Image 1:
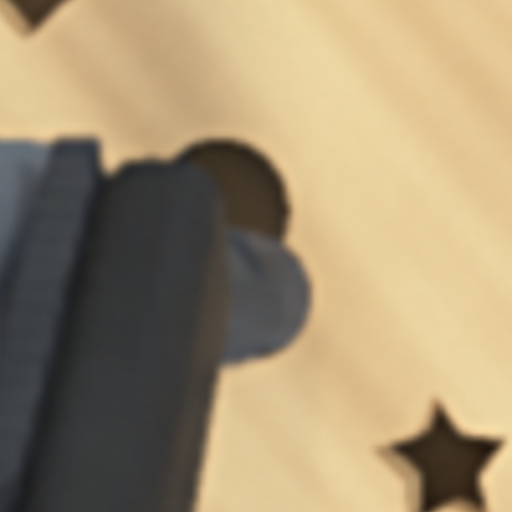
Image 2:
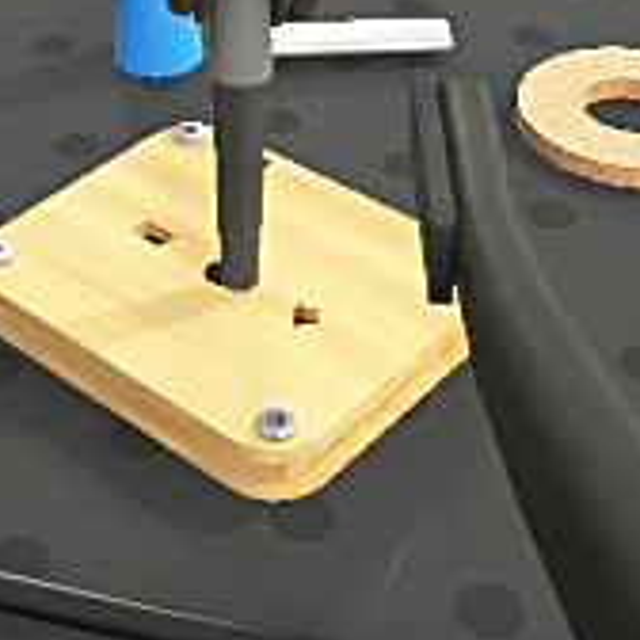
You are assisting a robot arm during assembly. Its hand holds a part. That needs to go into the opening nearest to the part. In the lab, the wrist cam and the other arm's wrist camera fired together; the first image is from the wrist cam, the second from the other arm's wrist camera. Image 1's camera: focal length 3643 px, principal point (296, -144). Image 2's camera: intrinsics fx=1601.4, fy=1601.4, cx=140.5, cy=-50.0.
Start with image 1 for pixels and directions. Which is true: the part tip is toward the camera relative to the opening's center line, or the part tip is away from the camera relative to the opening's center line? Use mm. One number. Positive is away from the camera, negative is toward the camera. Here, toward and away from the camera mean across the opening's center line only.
-0.5

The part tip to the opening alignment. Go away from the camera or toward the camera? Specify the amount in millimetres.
away, 0.5 mm

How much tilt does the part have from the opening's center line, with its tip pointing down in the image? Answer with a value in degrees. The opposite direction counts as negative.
6

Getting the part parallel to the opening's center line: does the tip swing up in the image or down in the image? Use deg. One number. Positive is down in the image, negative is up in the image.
-6

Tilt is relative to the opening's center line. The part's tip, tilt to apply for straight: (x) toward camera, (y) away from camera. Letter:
x
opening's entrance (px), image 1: (221, 209)
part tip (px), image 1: (251, 296)
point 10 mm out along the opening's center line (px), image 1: (157, 226)
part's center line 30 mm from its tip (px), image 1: (64, 274)
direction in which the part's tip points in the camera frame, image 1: [0.23, 0.14, 0.96]
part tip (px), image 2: (239, 281)
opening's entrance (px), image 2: (225, 272)
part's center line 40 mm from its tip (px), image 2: (240, 41)
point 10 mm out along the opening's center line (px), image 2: (223, 220)
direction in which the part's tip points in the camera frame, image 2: [0.02, 0.95, 0.33]
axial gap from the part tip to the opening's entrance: 1.2 mm
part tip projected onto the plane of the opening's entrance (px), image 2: (239, 287)
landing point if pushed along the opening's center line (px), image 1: (258, 294)

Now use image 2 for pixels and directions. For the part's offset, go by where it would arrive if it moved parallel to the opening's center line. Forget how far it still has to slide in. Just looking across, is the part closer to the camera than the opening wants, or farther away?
closer

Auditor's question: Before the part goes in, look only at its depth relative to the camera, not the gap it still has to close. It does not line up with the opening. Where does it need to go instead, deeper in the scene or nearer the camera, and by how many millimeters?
Deeper in the scene, 3.7 mm

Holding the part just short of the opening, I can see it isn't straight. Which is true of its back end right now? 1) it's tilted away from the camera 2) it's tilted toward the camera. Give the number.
1

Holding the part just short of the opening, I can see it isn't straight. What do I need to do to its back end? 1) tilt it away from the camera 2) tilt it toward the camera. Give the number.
2
